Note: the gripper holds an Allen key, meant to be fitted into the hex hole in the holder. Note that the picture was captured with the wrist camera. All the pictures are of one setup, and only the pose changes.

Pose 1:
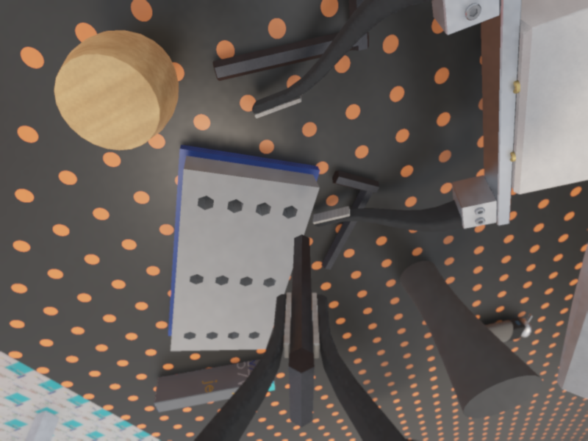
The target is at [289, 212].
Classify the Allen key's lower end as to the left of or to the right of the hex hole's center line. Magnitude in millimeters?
Right, 1.4 mm

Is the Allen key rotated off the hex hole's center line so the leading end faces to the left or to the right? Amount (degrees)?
Right, 10.1°
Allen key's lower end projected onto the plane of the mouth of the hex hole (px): [291, 208]

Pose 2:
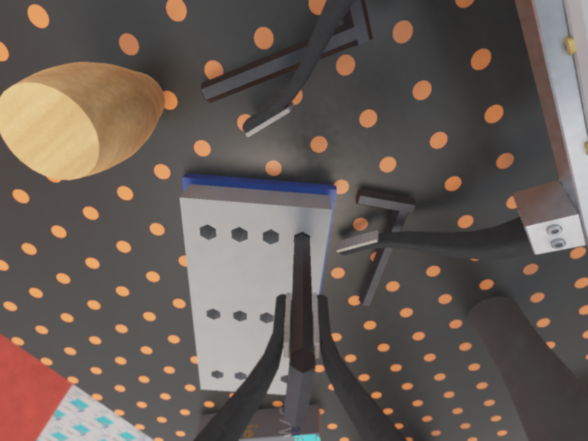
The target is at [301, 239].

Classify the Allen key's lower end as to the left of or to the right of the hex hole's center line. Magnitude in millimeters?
0.0 mm

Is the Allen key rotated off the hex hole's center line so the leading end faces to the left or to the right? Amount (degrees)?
Right, 0.3°
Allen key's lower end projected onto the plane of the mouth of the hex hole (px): [301, 239]

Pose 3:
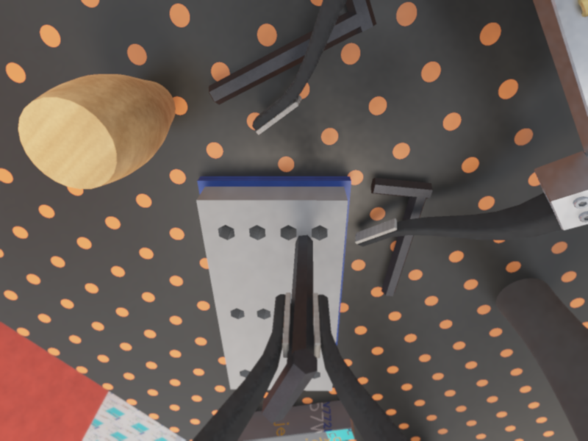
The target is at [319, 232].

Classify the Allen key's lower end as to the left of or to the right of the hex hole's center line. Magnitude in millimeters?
Left, 7.7 mm

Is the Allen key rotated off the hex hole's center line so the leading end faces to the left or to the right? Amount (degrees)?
Right, 1.2°
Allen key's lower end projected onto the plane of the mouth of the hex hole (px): [304, 238]

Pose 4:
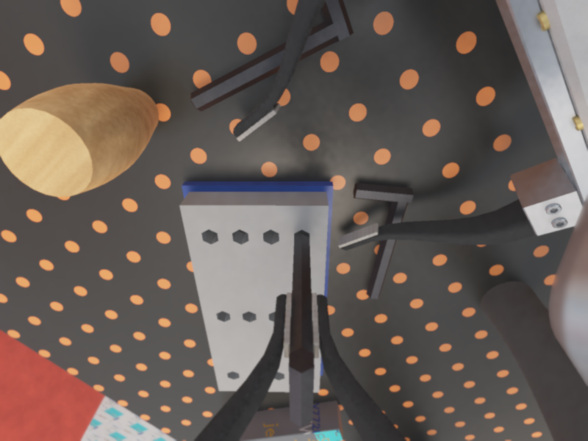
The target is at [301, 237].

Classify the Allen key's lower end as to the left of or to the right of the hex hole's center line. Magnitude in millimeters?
0.0 mm

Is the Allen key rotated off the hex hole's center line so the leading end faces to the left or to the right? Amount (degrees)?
0.0°
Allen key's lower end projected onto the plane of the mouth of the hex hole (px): [301, 237]
